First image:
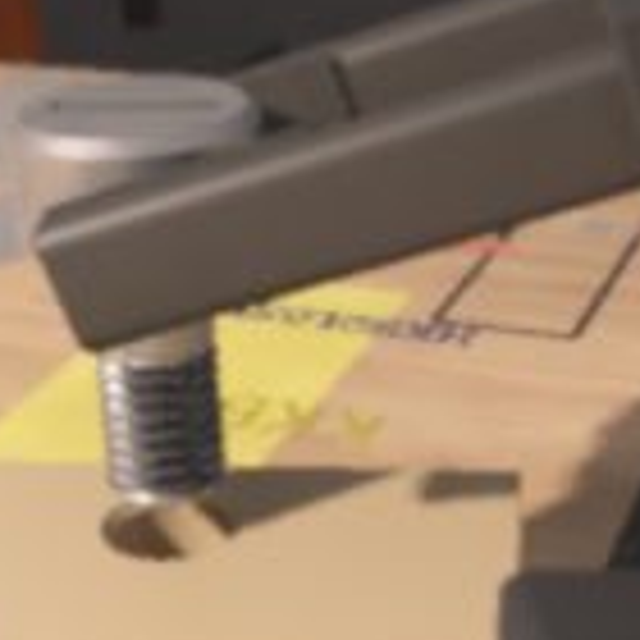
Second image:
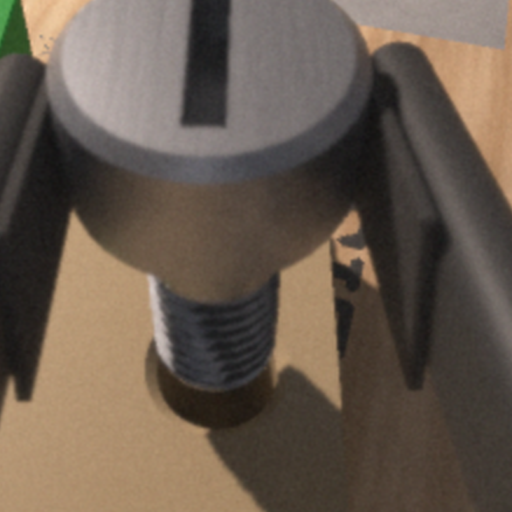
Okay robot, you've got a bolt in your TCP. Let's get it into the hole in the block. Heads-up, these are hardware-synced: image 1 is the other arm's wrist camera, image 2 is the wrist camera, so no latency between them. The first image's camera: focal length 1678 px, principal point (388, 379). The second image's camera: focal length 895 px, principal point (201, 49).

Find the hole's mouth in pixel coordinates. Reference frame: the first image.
(174, 522)

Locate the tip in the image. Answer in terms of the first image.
(168, 478)

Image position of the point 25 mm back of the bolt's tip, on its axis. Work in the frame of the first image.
(155, 339)

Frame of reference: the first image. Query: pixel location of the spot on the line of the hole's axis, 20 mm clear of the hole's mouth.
(163, 415)

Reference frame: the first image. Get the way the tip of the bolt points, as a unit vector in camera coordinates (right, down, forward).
[0.03, 0.90, 0.43]

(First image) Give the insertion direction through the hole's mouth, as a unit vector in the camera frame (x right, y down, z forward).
[0.03, 0.90, 0.43]

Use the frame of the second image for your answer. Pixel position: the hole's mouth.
(216, 364)

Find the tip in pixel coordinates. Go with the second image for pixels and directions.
(216, 337)

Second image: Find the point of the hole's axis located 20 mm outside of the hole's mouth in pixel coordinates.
(214, 297)

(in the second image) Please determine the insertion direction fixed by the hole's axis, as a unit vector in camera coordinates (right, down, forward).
[0.03, 0.75, 0.66]

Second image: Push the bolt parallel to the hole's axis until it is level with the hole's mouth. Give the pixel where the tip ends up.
(217, 363)

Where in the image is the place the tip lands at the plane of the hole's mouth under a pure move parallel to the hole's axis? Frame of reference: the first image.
(173, 522)
